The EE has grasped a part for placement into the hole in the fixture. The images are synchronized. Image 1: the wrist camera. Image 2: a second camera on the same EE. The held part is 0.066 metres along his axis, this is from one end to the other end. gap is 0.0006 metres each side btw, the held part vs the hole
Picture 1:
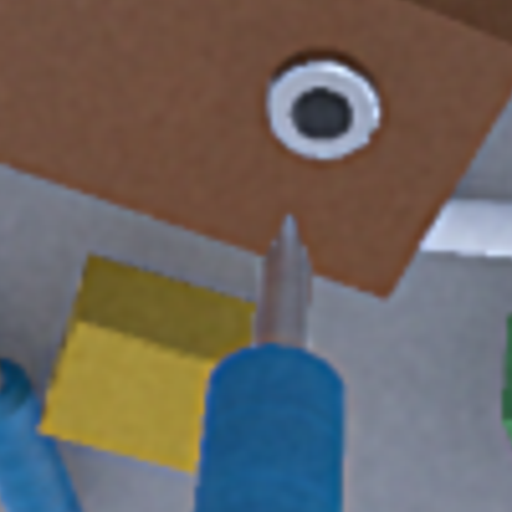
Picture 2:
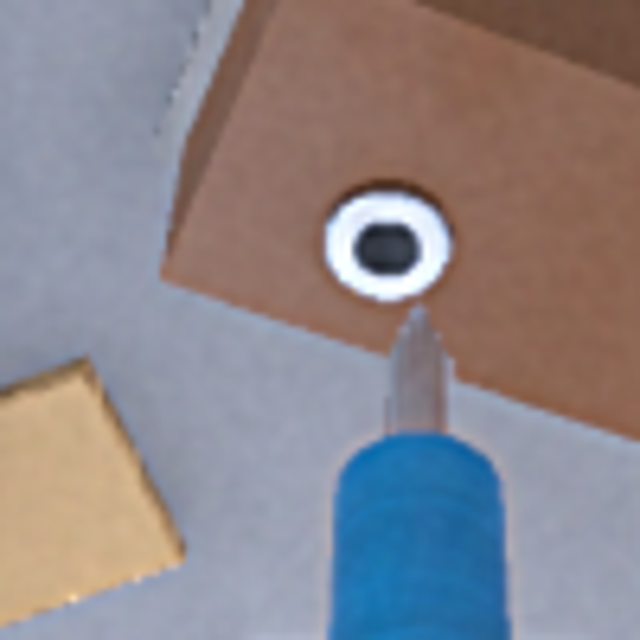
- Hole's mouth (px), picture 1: (322, 115)
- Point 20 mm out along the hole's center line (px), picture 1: (313, 258)
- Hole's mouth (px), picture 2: (387, 249)
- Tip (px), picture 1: (289, 218)
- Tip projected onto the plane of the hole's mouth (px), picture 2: (417, 225)
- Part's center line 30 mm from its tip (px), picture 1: (271, 464)
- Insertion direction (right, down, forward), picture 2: [0.01, -0.59, 0.81]
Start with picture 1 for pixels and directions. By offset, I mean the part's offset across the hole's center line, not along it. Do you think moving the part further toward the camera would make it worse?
No
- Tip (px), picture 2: (418, 308)
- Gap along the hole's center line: 11.8 mm
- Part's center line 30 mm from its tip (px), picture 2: (419, 573)
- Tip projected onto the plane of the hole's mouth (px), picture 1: (295, 136)
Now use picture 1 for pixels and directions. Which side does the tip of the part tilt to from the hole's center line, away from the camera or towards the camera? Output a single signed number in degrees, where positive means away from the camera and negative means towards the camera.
0
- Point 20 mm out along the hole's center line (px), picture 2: (384, 398)
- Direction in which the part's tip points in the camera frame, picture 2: [0.01, -0.59, 0.81]
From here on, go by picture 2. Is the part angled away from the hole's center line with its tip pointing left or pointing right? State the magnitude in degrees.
0°
